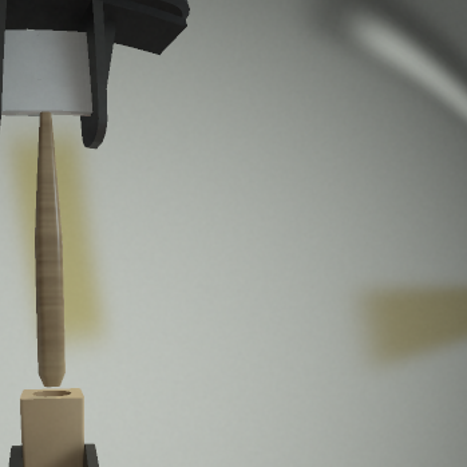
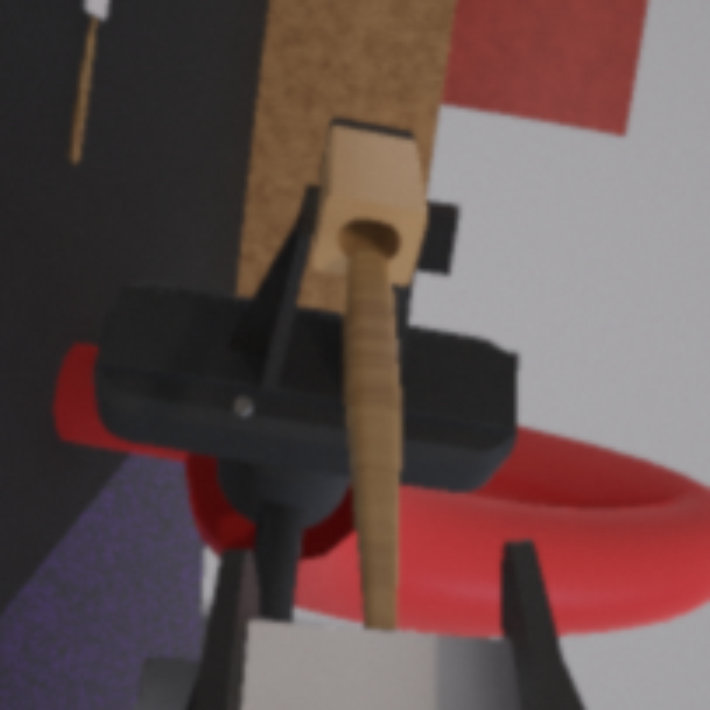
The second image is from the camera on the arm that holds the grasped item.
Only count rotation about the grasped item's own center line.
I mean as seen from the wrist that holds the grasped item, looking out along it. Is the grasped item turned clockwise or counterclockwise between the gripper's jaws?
clockwise
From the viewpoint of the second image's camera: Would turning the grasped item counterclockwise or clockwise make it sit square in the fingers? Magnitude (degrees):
counterclockwise, 10 degrees
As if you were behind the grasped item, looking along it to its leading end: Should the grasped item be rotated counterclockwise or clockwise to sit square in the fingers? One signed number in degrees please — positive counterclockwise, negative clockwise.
10
